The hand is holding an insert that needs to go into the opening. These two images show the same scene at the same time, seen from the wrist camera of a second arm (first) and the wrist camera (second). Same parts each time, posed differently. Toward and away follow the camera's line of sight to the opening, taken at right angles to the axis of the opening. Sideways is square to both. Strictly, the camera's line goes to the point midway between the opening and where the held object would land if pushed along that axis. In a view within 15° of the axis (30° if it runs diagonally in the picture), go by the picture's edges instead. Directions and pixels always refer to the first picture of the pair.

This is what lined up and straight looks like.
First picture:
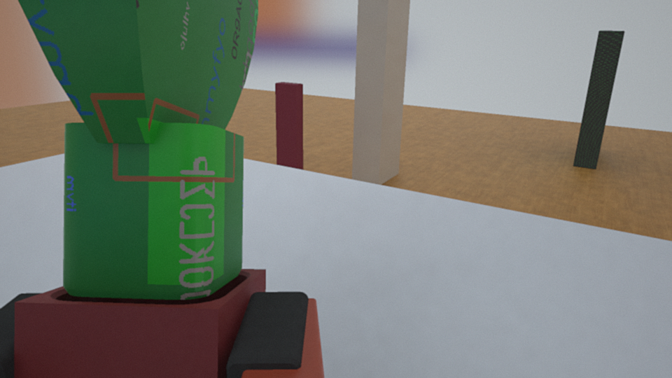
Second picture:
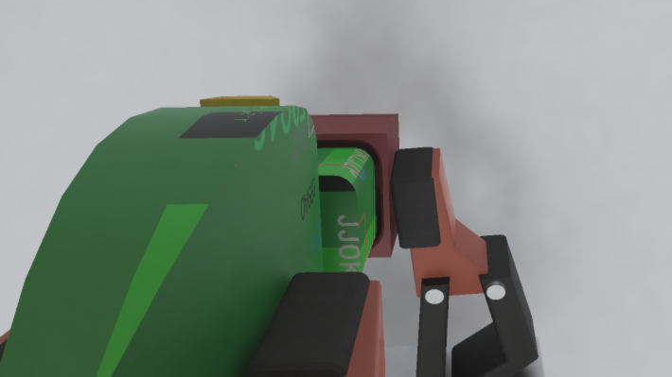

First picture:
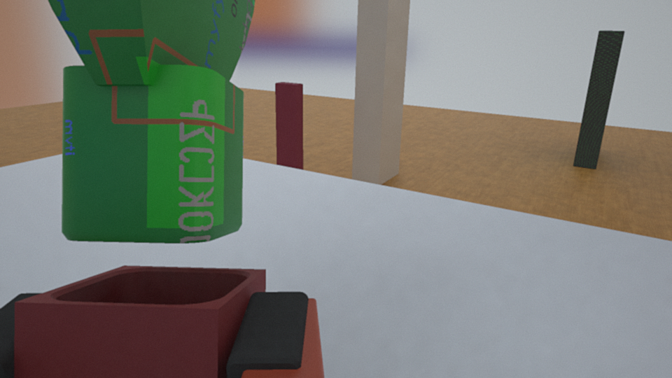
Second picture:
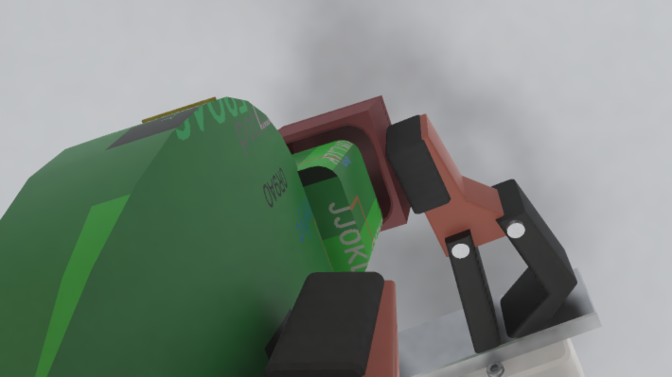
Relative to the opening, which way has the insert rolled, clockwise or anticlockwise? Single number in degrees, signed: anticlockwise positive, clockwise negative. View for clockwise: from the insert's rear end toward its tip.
0
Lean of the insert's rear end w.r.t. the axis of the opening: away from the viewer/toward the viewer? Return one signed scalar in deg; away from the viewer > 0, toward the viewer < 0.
0
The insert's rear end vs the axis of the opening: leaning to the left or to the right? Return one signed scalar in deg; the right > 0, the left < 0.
0
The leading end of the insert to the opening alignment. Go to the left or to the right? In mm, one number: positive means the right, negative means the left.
0.2
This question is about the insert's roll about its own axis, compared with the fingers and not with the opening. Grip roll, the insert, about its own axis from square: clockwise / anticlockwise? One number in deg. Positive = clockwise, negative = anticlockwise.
-17
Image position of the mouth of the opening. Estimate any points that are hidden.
x=161, y=282
